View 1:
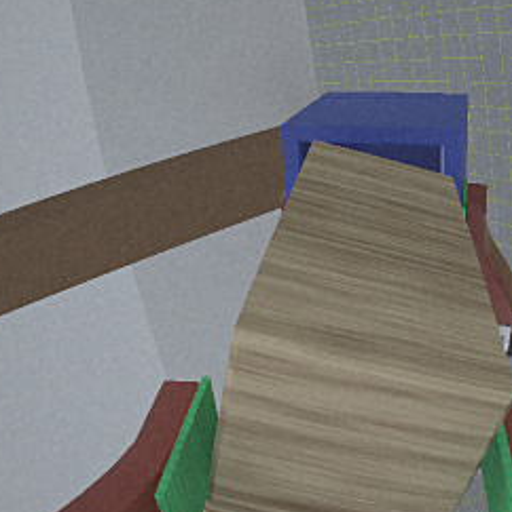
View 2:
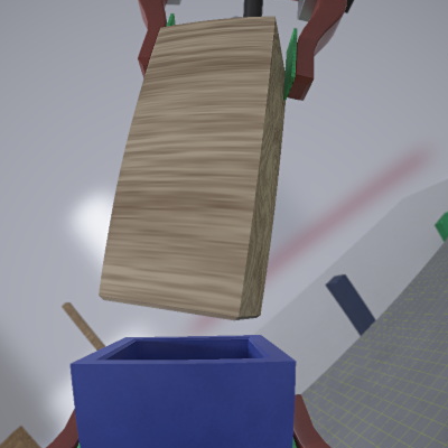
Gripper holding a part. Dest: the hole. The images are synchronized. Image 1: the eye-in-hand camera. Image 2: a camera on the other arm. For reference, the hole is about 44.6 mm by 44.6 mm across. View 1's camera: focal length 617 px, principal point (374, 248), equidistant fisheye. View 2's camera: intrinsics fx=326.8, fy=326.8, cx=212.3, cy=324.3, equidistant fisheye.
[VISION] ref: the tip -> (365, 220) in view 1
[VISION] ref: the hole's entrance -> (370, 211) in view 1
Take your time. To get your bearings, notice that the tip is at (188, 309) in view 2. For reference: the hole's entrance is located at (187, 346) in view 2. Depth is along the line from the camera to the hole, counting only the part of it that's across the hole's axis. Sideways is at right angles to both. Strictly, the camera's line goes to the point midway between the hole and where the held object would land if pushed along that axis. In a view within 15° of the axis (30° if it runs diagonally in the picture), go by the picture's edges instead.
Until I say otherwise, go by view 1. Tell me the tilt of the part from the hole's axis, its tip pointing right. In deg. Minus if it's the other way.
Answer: -8.2
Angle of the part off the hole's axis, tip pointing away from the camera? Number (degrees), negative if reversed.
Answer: 4.2
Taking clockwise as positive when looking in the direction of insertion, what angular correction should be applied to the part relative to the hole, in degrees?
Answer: -16.4°
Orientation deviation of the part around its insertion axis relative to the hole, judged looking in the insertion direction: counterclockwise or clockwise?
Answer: clockwise
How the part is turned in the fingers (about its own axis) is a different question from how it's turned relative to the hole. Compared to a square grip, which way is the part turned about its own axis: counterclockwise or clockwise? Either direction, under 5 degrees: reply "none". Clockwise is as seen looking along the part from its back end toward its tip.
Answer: Clockwise
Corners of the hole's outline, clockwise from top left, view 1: (300, 143), (441, 147), (438, 276), (308, 268)
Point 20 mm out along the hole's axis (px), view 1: (358, 236)
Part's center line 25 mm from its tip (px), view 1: (362, 256)
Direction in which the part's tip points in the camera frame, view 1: [0.02, -0.42, 0.91]
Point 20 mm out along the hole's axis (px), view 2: (186, 284)
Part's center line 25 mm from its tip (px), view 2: (199, 234)
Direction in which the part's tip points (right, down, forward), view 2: [-0.14, 0.99, 0.08]
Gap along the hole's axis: 12 mm
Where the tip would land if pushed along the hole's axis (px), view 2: (189, 345)
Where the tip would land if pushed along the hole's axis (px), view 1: (372, 207)
